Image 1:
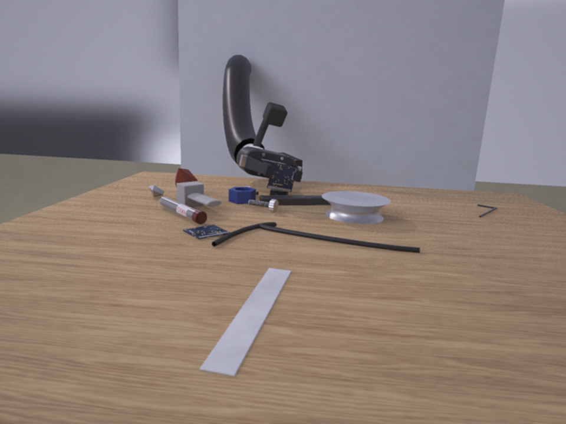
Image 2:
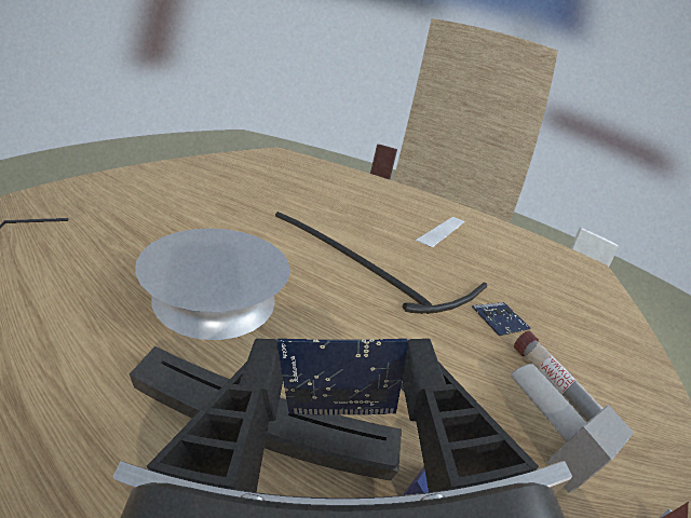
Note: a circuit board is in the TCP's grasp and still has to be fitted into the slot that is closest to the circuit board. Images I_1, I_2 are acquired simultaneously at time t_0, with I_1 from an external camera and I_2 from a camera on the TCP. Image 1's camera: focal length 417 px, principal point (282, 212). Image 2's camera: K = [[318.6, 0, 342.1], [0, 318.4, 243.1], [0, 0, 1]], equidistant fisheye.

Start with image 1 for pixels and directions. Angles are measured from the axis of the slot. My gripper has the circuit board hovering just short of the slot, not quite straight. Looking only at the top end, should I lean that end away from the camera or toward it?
Toward the camera.
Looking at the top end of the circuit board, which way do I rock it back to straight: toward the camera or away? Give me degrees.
Toward the camera, 2°
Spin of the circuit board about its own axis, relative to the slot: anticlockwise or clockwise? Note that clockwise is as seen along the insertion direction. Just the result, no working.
Anticlockwise
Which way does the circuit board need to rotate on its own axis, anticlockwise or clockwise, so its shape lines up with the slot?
Clockwise
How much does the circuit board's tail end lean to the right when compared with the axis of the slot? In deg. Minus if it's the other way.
12
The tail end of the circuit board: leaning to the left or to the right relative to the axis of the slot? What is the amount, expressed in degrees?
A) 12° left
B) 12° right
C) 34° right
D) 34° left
B
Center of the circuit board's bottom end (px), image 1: (279, 190)
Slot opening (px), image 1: (278, 196)
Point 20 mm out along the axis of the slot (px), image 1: (279, 184)
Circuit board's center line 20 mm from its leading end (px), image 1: (282, 177)
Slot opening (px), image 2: (337, 427)
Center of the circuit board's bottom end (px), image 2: (342, 413)
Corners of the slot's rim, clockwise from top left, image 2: (289, 411), (386, 437), (386, 441), (287, 415)
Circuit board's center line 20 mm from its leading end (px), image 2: (342, 381)
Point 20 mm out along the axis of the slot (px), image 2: (347, 401)
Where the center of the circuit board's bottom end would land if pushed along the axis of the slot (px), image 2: (337, 427)
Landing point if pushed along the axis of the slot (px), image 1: (278, 196)
